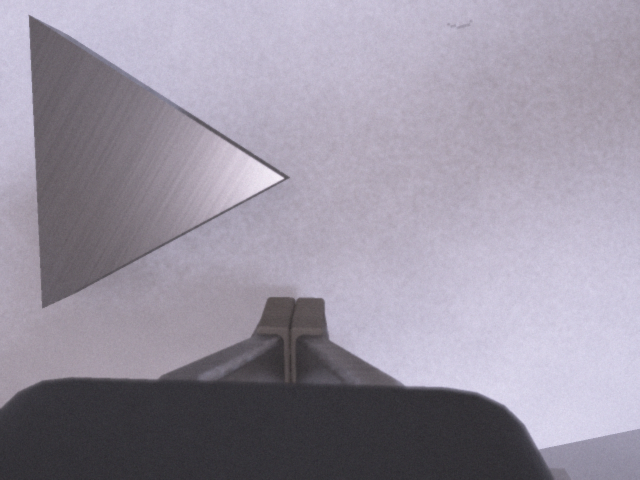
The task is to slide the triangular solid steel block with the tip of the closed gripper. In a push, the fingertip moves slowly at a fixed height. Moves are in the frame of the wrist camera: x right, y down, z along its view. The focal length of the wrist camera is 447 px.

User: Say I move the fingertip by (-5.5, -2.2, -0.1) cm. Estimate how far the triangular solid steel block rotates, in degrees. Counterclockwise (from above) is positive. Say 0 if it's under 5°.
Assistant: -31

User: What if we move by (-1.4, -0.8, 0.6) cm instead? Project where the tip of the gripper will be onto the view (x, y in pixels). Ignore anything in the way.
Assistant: (247, 296)

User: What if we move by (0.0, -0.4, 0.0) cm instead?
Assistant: (296, 316)

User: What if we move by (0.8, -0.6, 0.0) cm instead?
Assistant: (326, 307)
